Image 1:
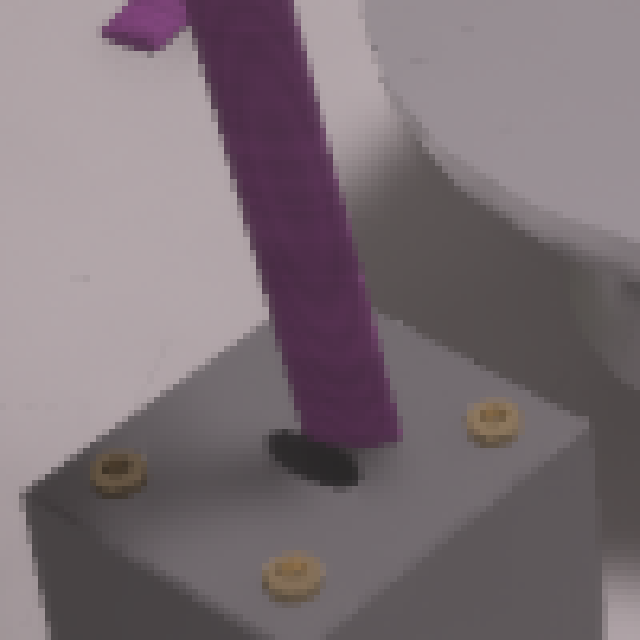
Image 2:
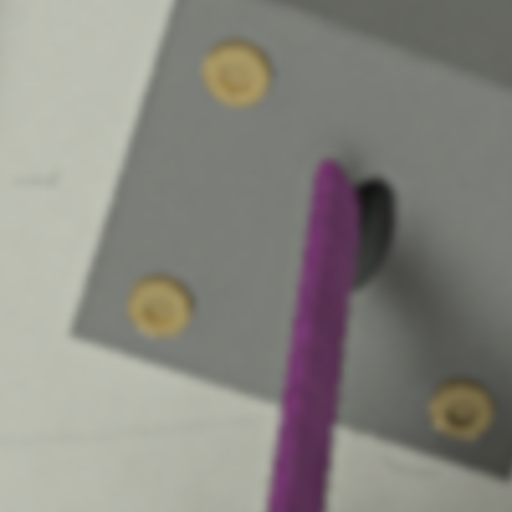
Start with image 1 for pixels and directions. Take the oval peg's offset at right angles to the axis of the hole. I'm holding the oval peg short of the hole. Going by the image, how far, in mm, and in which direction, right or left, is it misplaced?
3.4 mm, right
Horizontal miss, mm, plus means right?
3.4 mm
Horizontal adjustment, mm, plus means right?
-3.4 mm
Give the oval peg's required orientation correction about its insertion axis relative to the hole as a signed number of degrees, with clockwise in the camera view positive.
23°
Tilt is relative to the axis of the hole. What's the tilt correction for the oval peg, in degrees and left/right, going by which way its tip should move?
6° left
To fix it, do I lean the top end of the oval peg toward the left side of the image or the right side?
Right side
